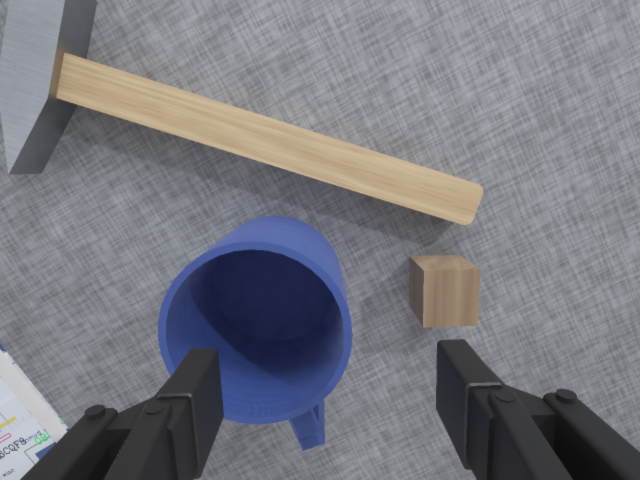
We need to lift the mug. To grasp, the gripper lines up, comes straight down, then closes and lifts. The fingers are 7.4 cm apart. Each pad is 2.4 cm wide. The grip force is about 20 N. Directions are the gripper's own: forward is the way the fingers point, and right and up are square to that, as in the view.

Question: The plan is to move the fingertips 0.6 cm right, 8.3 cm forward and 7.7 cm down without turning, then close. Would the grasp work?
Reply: No.

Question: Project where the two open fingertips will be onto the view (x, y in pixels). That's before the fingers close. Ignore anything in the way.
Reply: (276, 428) and (403, 423)

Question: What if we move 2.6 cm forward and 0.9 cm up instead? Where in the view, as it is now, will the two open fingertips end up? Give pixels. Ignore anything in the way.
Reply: (235, 327) and (418, 321)

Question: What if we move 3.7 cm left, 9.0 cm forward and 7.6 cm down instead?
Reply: (205, 421) and (329, 417)
